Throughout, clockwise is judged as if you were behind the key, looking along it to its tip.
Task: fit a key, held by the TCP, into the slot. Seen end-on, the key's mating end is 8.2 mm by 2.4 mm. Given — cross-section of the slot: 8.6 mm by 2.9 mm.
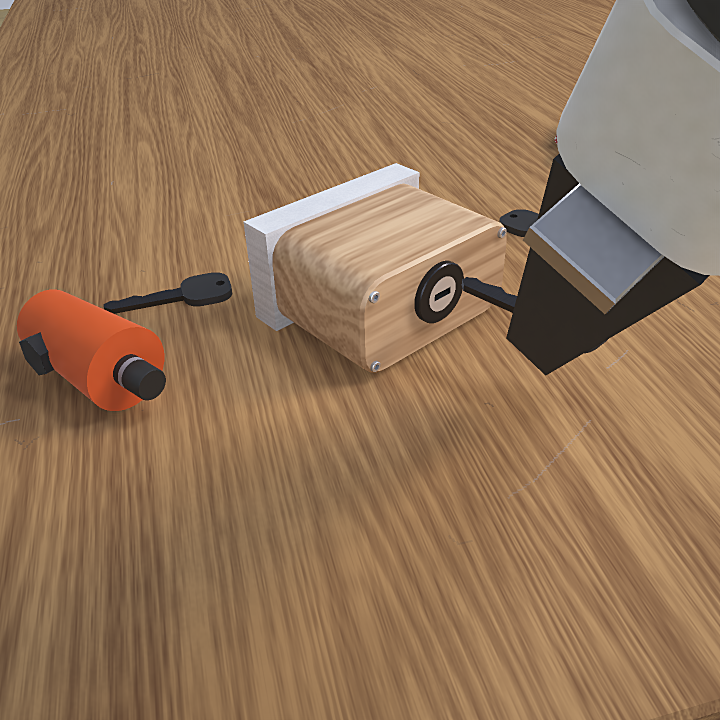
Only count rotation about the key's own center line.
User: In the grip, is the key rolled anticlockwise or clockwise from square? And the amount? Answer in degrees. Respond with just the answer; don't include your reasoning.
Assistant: Clockwise, 21.6°
